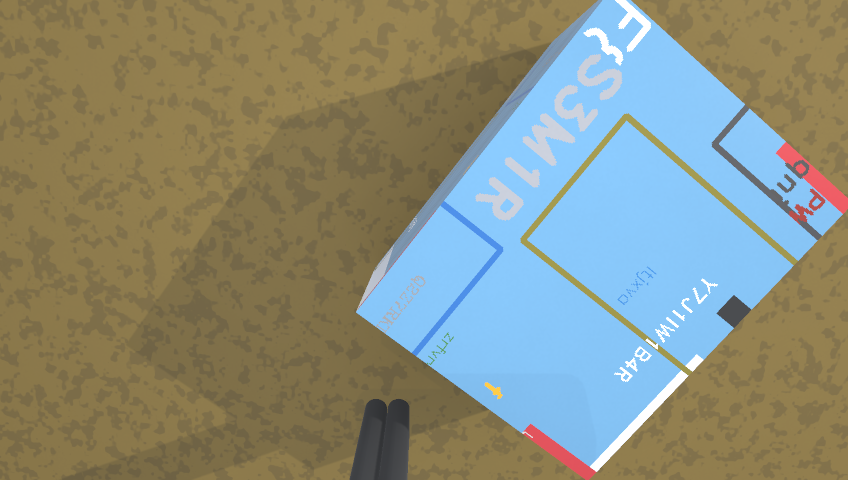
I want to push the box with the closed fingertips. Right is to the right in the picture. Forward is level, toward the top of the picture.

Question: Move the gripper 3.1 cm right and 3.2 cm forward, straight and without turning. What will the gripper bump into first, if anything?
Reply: The box

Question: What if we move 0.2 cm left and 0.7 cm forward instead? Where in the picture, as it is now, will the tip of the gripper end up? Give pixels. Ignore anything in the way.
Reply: [380, 394]

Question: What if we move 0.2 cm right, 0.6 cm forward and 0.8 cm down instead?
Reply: [395, 384]
